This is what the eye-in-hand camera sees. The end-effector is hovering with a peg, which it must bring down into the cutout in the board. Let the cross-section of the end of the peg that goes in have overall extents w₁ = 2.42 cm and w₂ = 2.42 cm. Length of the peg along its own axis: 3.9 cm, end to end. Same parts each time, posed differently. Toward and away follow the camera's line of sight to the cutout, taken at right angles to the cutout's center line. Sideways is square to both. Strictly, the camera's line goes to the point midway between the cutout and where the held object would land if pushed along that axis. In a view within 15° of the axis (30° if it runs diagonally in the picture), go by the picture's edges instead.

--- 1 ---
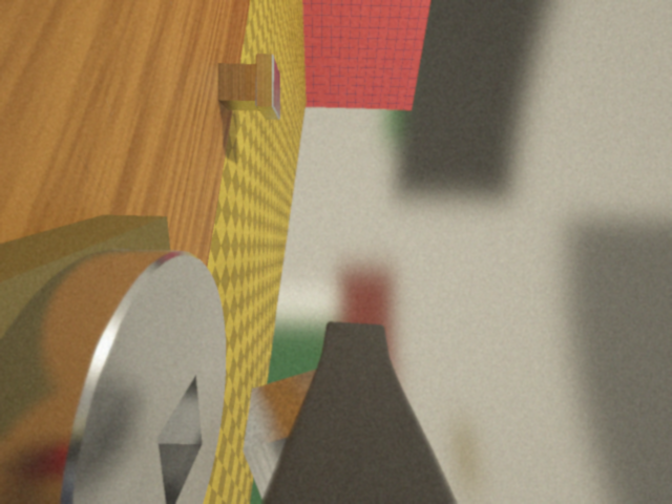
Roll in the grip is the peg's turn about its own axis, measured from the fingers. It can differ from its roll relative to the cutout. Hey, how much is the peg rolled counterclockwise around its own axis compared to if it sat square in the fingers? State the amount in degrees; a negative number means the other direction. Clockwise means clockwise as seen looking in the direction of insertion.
-1

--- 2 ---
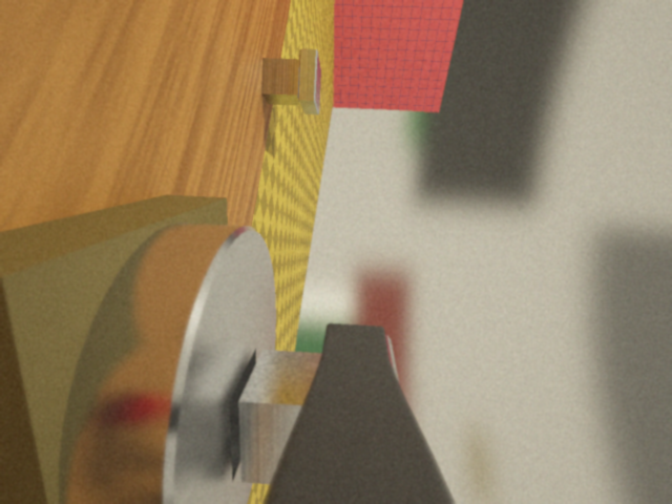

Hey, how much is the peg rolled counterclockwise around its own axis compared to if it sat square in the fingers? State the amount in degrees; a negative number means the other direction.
0

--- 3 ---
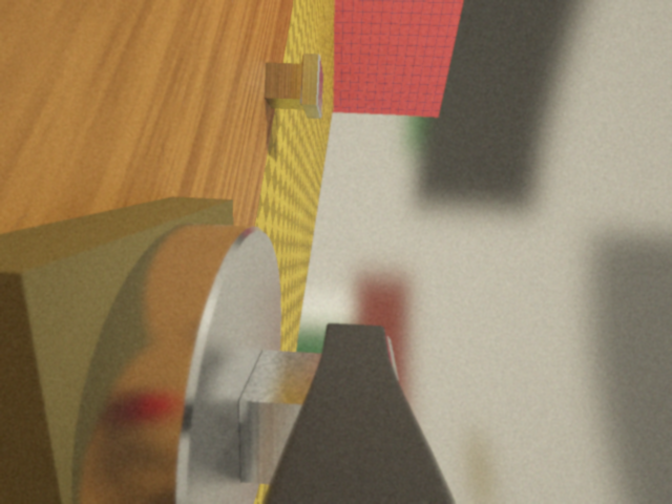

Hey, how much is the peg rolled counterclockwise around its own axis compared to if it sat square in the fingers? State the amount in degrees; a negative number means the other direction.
-1

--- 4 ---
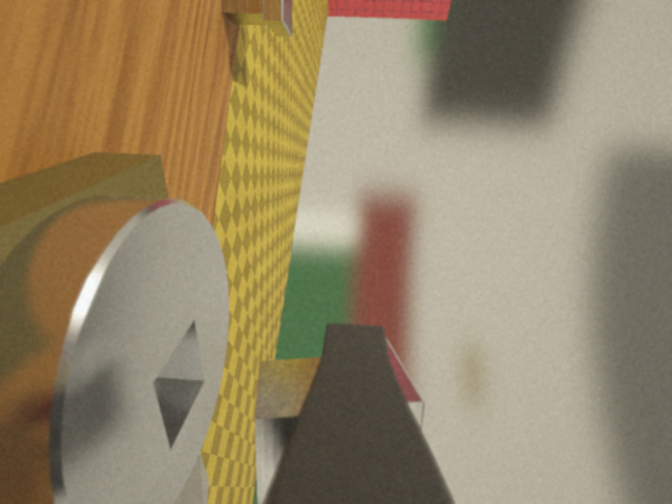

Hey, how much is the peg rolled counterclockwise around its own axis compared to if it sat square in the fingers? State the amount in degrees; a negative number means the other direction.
0

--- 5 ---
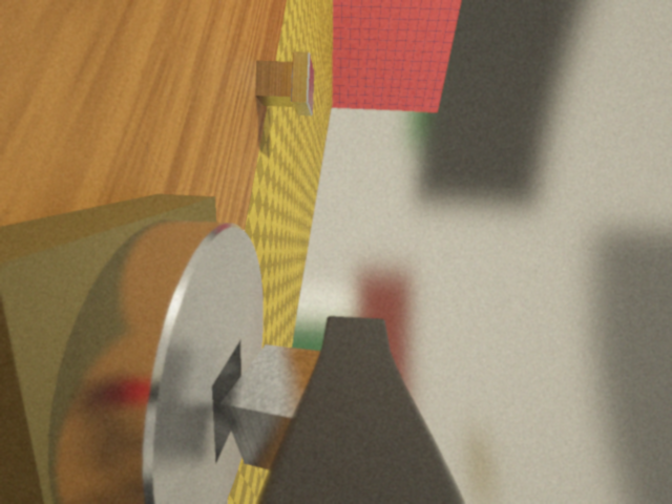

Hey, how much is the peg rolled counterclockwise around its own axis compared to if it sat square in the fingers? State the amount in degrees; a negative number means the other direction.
13

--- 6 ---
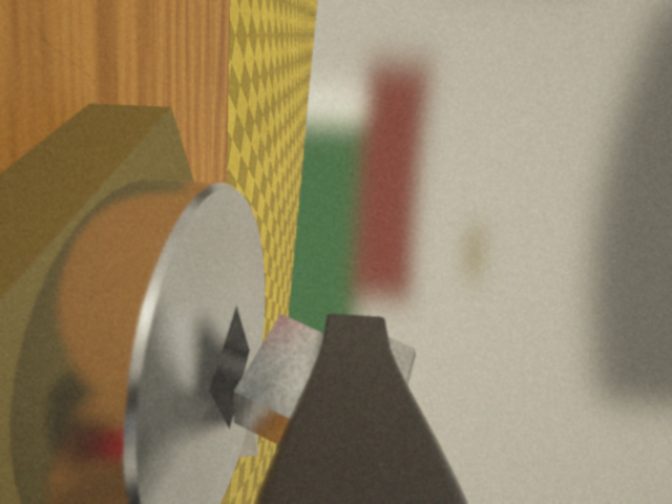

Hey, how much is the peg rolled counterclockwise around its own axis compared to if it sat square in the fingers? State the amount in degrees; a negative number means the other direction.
29

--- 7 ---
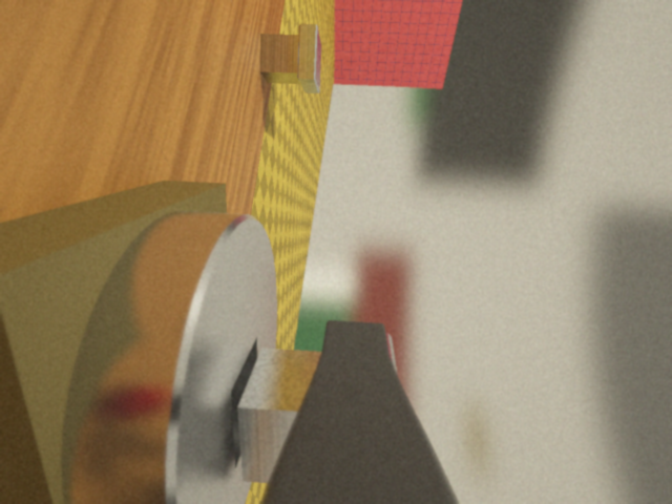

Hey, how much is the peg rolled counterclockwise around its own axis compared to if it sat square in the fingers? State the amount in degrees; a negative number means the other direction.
5

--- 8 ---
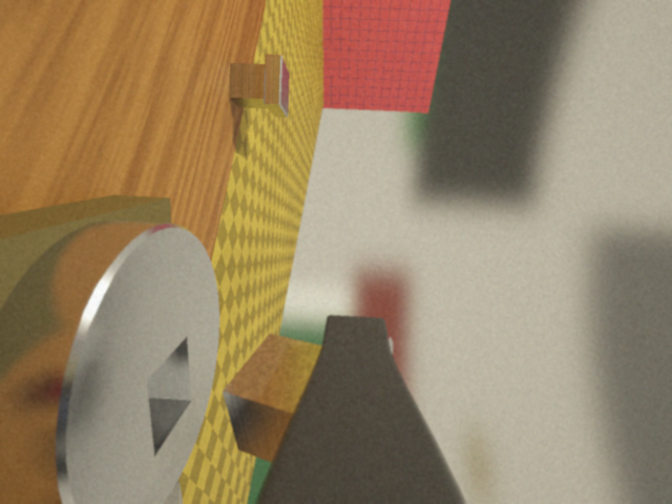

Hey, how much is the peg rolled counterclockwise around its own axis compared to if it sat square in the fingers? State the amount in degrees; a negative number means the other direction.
13
